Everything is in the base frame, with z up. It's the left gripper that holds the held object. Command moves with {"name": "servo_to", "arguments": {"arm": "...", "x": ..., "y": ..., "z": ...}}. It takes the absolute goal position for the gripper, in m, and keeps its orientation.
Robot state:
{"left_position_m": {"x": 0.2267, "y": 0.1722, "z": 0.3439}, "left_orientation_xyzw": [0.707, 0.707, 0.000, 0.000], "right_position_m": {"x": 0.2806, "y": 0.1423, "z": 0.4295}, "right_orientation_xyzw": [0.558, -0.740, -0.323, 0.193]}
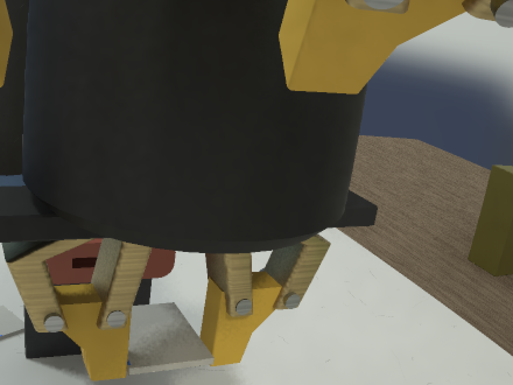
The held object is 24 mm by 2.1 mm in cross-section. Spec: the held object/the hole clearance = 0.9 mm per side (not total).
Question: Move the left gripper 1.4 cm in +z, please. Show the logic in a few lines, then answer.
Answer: Now at {"x": 0.2267, "y": 0.1722, "z": 0.3439}
Move by {"x": 0.0000, "y": 0.0000, "z": 0.0140}
x: 0.2267 + 0.0000 = 0.2267
y: 0.1722 + 0.0000 = 0.1722
z: 0.3439 + 0.0140 = 0.3579
Final answer: {"name": "servo_to", "arguments": {"arm": "left", "x": 0.2267, "y": 0.1722, "z": 0.3579}}
